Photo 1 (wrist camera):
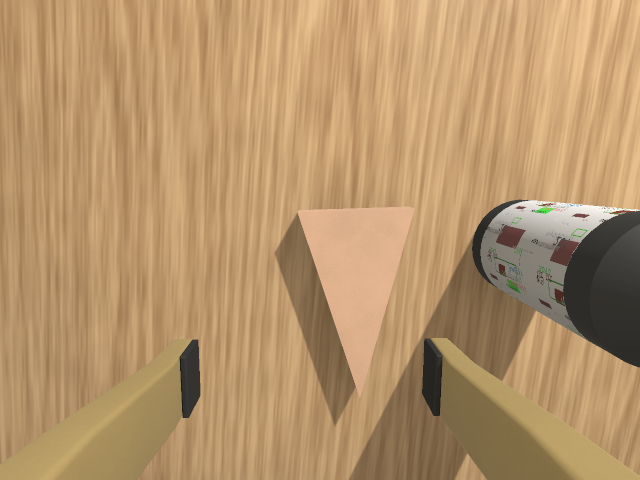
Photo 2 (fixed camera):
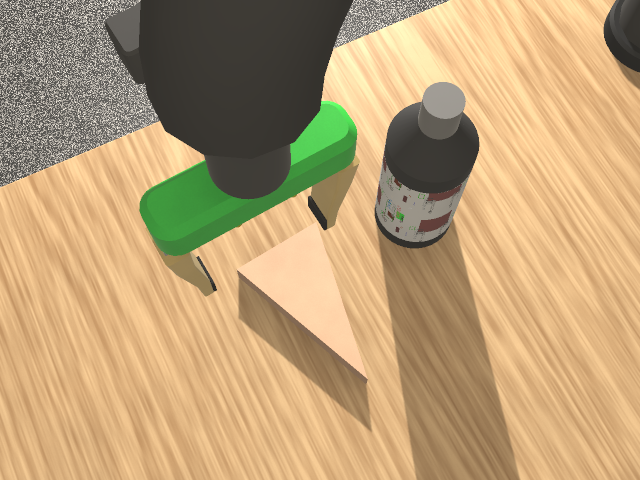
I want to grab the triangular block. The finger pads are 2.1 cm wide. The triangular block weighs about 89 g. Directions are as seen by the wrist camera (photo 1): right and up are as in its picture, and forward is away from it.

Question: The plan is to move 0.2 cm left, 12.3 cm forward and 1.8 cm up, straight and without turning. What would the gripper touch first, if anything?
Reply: Nothing

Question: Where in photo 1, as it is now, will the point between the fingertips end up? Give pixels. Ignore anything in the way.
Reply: (312, 280)

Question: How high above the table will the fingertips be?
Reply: 2.7 cm

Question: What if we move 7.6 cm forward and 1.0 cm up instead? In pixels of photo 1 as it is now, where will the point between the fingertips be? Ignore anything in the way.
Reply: (314, 304)

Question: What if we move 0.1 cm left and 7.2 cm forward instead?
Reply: (312, 323)

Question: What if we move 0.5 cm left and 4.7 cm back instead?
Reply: (286, 427)

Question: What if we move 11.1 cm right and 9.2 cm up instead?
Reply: (630, 105)

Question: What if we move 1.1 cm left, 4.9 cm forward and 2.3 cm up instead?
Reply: (290, 285)

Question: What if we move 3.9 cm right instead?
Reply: (424, 366)

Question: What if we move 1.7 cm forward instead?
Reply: (312, 353)

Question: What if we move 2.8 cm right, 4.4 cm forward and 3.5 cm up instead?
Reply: (374, 259)
